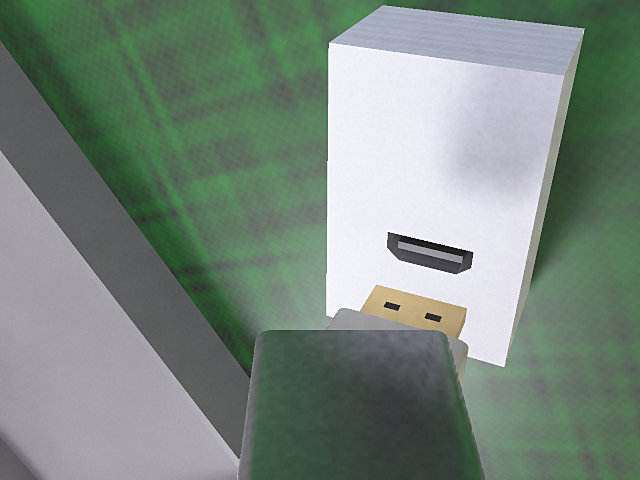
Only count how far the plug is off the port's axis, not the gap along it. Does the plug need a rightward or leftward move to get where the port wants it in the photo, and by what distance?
Leftward, 2.7 mm
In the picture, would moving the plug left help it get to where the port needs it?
Yes
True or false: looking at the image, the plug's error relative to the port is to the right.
True
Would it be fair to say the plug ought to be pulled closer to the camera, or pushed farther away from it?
pushed
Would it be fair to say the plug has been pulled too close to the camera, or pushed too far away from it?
pulled
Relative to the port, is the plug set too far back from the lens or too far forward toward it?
Too far forward toward the lens, 1.0 mm.
